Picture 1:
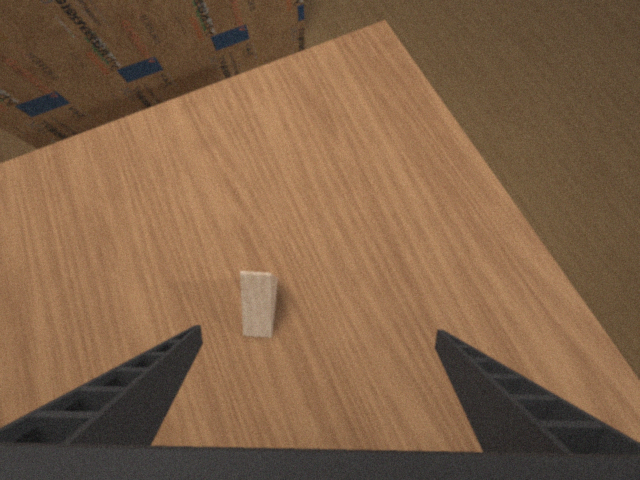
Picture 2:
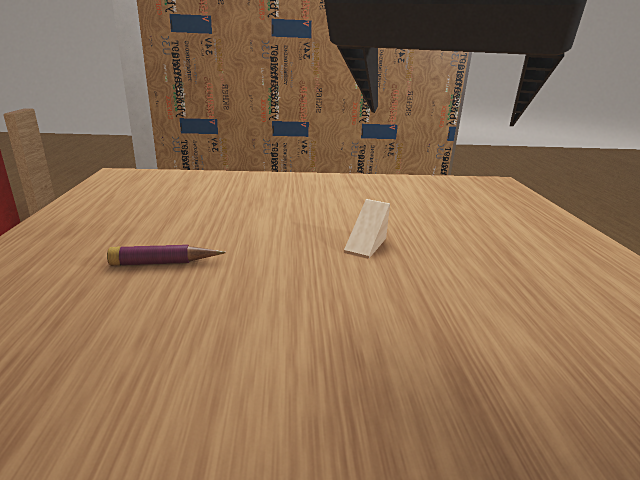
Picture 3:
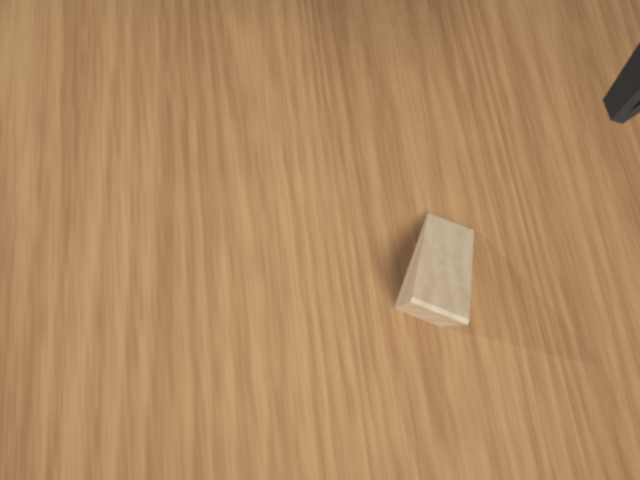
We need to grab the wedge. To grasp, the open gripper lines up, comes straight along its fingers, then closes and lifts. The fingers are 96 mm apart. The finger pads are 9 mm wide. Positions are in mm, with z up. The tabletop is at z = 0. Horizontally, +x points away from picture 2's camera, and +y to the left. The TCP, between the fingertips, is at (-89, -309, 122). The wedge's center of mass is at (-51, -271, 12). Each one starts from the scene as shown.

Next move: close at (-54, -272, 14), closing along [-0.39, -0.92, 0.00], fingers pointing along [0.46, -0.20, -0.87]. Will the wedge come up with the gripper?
Yes

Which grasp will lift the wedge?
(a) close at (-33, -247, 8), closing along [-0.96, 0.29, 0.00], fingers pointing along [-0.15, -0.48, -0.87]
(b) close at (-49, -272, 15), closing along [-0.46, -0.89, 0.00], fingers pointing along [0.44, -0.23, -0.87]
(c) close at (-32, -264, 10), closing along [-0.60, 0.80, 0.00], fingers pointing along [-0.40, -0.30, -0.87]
(b)

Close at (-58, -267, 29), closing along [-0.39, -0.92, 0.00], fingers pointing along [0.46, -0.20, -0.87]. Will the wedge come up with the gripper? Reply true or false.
false
